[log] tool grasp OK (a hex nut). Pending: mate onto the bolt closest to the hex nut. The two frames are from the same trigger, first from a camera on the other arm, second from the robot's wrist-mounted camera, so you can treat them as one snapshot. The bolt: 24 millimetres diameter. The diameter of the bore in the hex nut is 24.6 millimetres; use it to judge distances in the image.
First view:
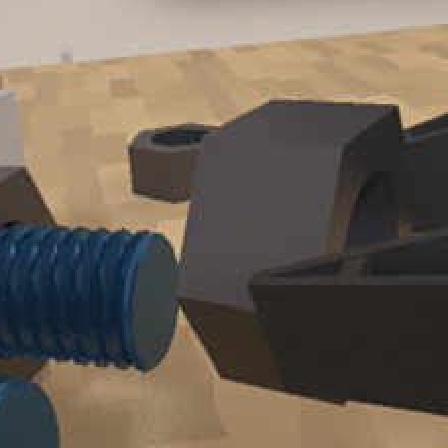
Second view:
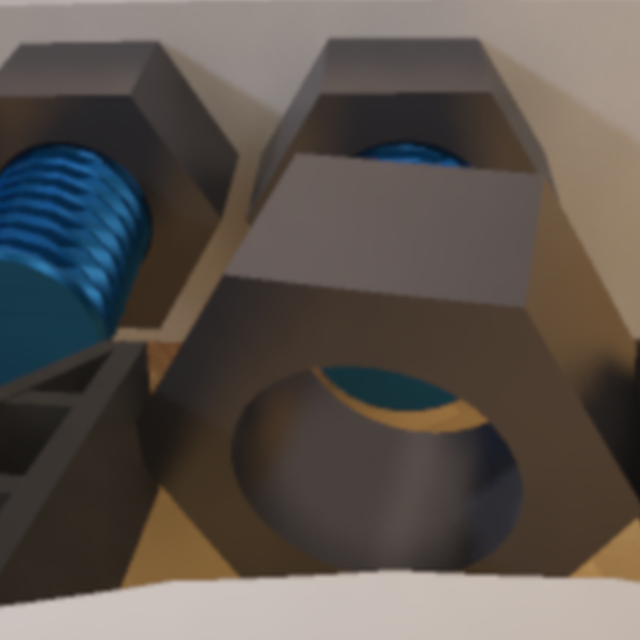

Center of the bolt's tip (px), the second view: [409, 341]
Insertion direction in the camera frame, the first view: [-0.95, -0.07, 0.32]
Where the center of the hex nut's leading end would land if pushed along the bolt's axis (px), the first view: [152, 232]
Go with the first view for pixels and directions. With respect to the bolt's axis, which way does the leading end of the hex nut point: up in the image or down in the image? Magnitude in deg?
Up, 5°
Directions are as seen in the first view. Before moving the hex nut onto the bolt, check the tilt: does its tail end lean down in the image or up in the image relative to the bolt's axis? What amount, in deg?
Down, 5°
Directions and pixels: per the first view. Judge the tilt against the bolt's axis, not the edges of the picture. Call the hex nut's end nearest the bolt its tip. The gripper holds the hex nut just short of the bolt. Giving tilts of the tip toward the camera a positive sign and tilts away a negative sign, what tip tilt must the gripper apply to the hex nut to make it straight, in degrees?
+10°
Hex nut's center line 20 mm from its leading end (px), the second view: [374, 479]
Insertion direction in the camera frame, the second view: [0.00, -0.42, 0.91]
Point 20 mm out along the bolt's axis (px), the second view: [412, 460]
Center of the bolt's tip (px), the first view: [158, 301]
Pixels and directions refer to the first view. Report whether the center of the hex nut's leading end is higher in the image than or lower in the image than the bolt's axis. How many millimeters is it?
Higher, 11.3 mm
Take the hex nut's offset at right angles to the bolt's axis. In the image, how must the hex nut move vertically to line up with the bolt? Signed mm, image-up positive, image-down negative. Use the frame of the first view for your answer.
-11.3 mm
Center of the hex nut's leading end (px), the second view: [417, 337]
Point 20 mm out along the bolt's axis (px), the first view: [275, 311]
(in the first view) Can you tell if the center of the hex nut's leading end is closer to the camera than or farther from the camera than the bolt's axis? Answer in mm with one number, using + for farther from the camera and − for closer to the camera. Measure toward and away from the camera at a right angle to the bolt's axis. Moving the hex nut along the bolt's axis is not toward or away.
-4.8
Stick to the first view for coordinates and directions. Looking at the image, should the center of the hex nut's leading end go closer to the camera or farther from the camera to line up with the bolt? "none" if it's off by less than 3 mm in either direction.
Farther
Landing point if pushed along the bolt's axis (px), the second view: [413, 252]
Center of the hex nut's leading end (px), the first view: [245, 237]
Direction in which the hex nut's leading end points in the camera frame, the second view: [0.19, -0.41, 0.89]
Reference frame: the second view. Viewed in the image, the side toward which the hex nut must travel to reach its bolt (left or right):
Left
